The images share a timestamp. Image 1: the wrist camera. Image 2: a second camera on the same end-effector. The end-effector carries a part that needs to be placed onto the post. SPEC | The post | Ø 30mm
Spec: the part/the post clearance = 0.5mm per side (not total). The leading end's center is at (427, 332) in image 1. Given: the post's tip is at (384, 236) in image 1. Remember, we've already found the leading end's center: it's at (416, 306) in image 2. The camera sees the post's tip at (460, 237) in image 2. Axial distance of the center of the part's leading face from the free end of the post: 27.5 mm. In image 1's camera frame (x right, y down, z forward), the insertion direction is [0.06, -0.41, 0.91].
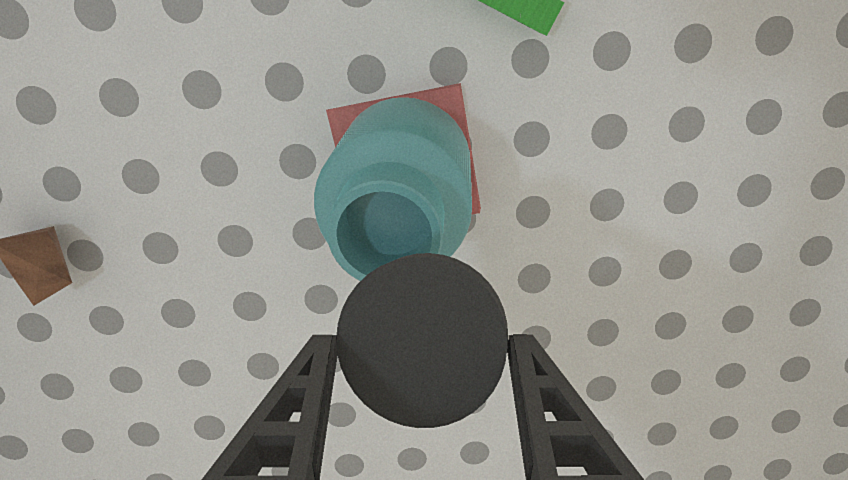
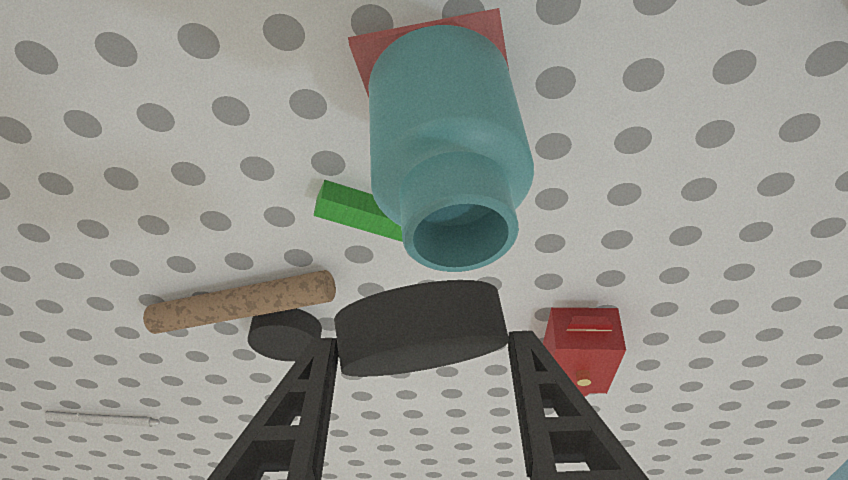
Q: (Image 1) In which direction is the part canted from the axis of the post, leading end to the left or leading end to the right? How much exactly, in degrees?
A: right, 9 degrees
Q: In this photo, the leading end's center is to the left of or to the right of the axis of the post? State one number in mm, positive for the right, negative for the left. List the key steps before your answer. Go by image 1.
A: Leading end at (427, 332), post at (384, 236)
Gap along the axis ≈ 27.5 mm
Pushed straight on, it lands at (433, 275)
Its miss has a component of 54.9 px to the right
Scale that way ≈ 3.87 px/mm
Offset = 54.9 / 3.87 = 14.2 mm
So: 14.2
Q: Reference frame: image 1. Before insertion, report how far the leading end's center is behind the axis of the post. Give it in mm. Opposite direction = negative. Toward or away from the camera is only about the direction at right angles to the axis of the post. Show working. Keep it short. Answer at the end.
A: Image 1: leading end at (427, 332), post at (384, 236)
Image 2: leading end at (416, 306), post at (460, 237)
Let g be the gap along the axis, d the offset away from image 1's camera, and s the offset to the right in image 1
s ≈ 14.2 mm
In image 1 it looks 17.8 mm out along the axis: 0.42 g + 0.9 d - 0.09 s = 17.8
In image 2 it looks 13.2 mm out along the axis: 0.76 g - 0.63 d - 0.17 s = 13.2
Solving: g = 27.5 mm, d = 8.4 mm
So: 8.4
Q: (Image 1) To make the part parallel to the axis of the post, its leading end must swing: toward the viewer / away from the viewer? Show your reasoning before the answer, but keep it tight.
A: If it were straight, the part would be seen about 33° from end-on
It's seen about 14° from end-on
Its rear end leans 33 - 14 = 19° toward the viewer, so its leading end points away from the viewer
So: toward
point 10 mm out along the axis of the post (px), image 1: (379, 253)
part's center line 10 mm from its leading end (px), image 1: (420, 341)
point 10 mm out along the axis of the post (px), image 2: (465, 267)
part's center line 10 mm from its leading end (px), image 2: (424, 352)
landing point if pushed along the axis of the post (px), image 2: (409, 212)
